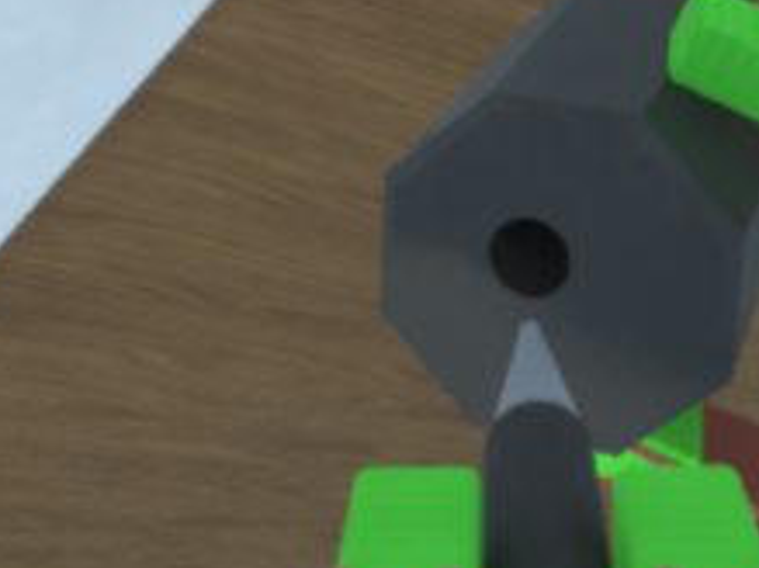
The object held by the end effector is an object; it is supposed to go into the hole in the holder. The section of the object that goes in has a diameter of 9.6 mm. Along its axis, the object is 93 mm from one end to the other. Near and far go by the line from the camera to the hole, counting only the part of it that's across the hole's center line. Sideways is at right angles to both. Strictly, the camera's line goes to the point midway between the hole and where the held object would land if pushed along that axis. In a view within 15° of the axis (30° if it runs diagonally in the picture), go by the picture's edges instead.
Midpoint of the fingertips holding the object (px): [547, 565]
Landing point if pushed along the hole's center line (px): [570, 259]
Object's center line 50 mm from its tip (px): [542, 508]
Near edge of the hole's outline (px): [549, 225]
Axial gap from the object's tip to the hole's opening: 19.0 mm
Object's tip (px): [529, 329]
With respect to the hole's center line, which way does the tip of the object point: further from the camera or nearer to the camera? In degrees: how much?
Further, 18 deg
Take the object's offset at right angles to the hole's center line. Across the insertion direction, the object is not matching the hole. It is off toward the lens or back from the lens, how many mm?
Toward the lens, 3.1 mm.
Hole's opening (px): [529, 258]
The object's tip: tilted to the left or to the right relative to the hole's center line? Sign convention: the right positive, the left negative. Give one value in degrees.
-10
